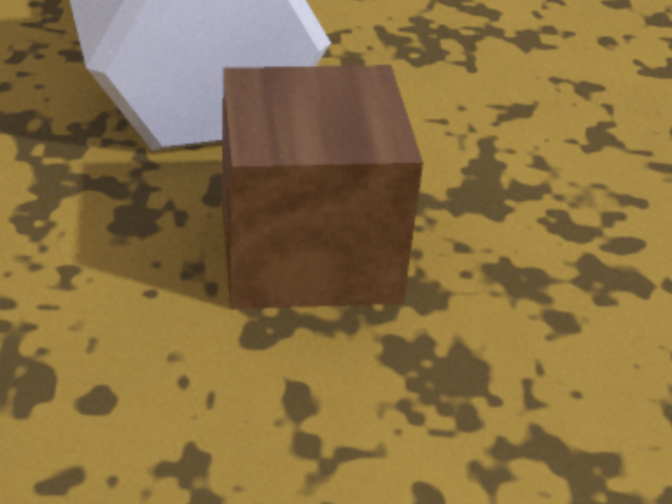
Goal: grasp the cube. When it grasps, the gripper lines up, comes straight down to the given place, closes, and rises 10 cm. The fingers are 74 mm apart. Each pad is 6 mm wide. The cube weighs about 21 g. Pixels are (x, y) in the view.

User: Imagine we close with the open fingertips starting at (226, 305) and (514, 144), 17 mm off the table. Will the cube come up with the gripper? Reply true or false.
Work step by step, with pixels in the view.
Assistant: Way in: clear.
The fingers overlap it by 15 mm from their tips.
They meet a corner or a slope.
That's too steep for friction to hold.
Answer: false
